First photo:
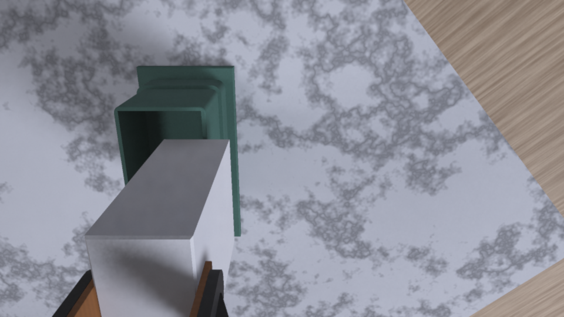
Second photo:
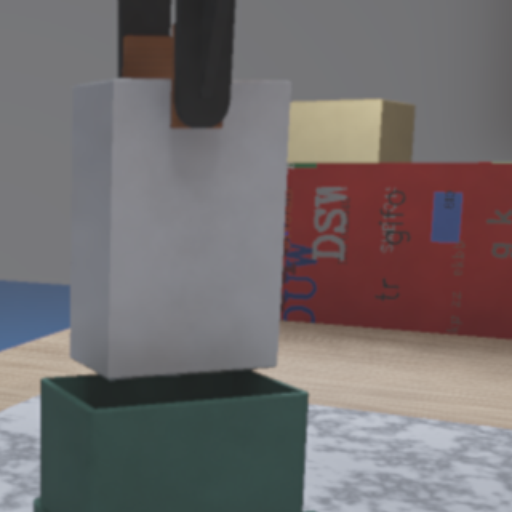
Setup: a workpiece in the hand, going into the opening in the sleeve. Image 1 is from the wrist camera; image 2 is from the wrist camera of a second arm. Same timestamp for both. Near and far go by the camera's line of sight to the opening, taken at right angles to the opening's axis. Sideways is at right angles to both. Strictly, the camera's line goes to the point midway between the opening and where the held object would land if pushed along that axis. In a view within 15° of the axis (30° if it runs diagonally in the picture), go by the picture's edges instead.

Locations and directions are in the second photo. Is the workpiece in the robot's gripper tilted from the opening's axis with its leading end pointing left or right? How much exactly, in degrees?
0 deg
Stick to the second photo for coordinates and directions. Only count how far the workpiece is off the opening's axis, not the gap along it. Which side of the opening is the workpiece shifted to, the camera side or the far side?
The far side, 19 mm.
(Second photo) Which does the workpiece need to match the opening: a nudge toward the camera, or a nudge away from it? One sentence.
It needs a nudge toward the camera.
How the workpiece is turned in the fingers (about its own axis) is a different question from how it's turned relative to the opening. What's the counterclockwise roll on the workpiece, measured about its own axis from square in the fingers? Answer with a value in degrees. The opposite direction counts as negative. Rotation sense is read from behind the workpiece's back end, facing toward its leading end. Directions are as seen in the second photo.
0
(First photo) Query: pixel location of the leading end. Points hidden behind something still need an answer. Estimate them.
(201, 191)
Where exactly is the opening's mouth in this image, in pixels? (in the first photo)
(166, 173)
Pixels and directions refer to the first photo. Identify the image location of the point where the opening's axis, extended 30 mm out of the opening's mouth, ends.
(147, 202)
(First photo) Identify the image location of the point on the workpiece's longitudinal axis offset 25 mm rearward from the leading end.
(190, 217)
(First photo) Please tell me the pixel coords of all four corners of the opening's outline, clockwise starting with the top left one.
(117, 110), (200, 110), (209, 229), (135, 229)
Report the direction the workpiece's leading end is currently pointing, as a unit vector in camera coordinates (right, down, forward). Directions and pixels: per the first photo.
[0.00, -0.37, 0.93]
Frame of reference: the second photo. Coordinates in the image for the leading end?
(170, 363)
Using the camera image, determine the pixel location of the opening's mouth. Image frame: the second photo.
(170, 384)
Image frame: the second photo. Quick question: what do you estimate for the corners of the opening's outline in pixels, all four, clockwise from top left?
(45, 378), (233, 364), (303, 392), (94, 409)
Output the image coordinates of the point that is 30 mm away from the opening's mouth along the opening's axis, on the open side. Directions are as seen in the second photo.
(172, 280)
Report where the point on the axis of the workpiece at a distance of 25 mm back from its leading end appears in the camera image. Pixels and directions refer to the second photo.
(173, 281)
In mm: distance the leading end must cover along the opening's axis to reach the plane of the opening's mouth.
2 mm
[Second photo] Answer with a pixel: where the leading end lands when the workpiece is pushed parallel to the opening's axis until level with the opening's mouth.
(170, 370)
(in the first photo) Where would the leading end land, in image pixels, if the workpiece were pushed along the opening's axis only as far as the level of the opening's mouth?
(202, 189)
